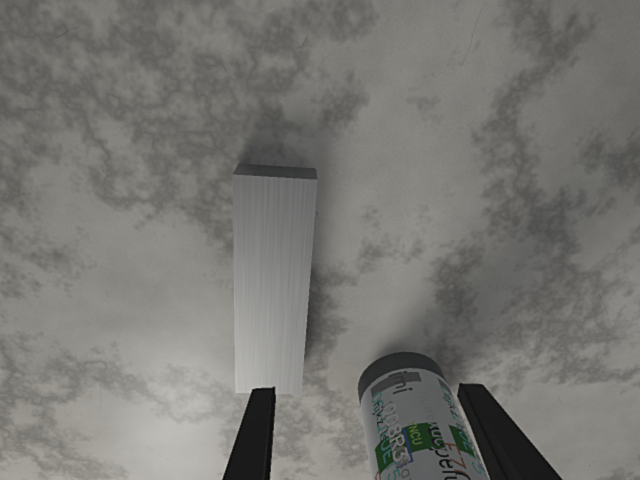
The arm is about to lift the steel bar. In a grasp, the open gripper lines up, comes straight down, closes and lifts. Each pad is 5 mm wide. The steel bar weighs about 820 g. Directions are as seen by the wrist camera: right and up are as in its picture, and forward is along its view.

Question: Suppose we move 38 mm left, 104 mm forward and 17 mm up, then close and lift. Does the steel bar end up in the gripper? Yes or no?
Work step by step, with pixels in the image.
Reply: Open fingertips: (227, 290) and (325, 289)
Their height above the table: 11 mm
Way in: clear.
The fingers overlap it by 9 mm from their tips.
Width at the pads: 39 mm
Once gripped, the pads press on it head-on.
Weight: about 820 g
Center of mass: (272, 289), 0 mm horizontally from the middle of where it's gripped
The pads can hold that.
Answer: Yes

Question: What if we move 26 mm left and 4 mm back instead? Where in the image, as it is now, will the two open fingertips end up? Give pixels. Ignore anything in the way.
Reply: (181, 398) and (371, 394)

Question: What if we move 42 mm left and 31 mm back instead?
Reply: (64, 446) and (314, 440)

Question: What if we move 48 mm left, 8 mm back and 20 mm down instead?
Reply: (97, 477) and (295, 472)

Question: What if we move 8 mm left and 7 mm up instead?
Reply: (248, 367) and (431, 364)

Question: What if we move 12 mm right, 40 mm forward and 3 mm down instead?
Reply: (317, 362) and (454, 360)

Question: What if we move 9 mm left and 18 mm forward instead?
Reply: (254, 372) and (413, 369)

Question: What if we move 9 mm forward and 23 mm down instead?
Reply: (278, 455) and (448, 451)

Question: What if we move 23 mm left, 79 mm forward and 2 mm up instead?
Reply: (245, 328) and (356, 327)
